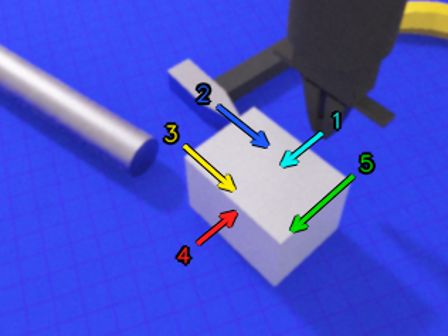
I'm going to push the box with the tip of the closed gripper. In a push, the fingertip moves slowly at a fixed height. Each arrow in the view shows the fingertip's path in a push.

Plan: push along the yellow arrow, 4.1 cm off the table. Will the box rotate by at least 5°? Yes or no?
Yes
